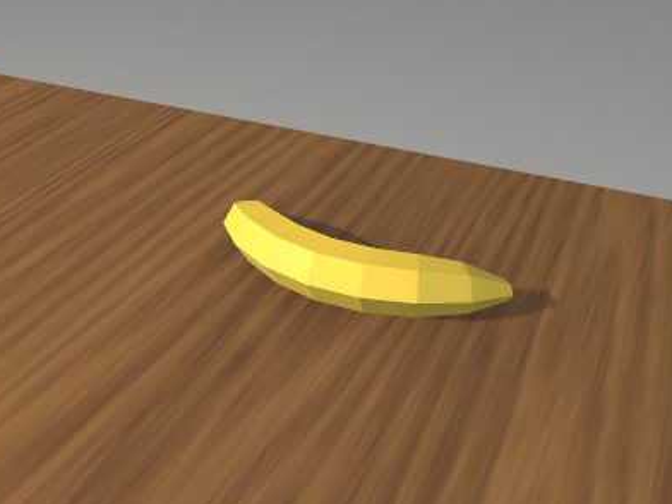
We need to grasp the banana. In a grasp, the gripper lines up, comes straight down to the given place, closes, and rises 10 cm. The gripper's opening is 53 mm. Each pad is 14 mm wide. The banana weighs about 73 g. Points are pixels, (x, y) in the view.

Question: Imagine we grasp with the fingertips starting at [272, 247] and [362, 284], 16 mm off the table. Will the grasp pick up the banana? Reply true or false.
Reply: false
